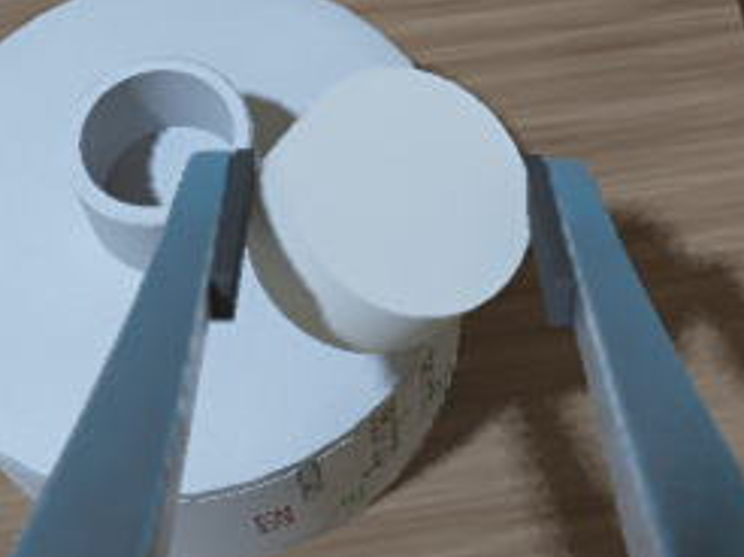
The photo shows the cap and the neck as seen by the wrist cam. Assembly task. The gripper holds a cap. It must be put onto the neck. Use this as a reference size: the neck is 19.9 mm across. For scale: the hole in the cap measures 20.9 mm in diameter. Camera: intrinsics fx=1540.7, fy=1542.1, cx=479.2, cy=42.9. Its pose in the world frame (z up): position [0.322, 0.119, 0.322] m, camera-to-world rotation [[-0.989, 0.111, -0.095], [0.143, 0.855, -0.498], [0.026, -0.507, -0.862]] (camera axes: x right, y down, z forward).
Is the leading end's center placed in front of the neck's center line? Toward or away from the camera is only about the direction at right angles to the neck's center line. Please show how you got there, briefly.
Leading end at (361, 233), neck at (157, 136)
Gap along the axis ≈ 6.1 mm
Pushed straight on, it lands at (363, 258)
Its miss has a component of 166.4 px toward the viewer
Scale that way ≈ 8.72 px/mm
Offset = 166.4 / 8.72 = 19.1 mm
So: Yes
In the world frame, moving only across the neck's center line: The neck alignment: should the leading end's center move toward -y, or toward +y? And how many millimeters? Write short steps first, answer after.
Move to the right ≈ -17.8 mm, along [-0.99, -0.13, 0.00]
Move away from the viewer ≈ 19.1 mm, along [0.13, -0.99, 0.00]
y: -17.8 × -0.13 + 19.1 × -0.99 = -16.6 mm
So: -y, 16.6 mm
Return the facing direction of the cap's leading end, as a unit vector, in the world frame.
[0.39, -0.10, -0.91]
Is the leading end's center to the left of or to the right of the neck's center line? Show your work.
Leading end at (361, 233), neck at (157, 136)
Gap along the axis ≈ 6.1 mm
Pushed straight on, it lands at (363, 258)
Its miss has a component of 173.6 px to the right
Scale that way ≈ 9.77 px/mm
Offset = 173.6 / 9.77 = 17.8 mm
So: Right
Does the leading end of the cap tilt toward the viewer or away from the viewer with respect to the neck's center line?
Away
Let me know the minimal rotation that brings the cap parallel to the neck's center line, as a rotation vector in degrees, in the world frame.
[6, 23, 0]
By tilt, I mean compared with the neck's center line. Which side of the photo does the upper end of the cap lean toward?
The right.
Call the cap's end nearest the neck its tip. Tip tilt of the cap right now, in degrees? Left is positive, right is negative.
+22°
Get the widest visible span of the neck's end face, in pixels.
192 px
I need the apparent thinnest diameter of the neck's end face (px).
164 px
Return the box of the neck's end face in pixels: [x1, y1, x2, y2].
[62, 55, 251, 223]
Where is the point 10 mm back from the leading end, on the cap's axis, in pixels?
(400, 199)
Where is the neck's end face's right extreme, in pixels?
(249, 115)
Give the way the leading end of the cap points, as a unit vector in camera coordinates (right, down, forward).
[-0.43, 0.42, 0.80]
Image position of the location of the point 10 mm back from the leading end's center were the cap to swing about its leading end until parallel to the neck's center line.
(356, 190)
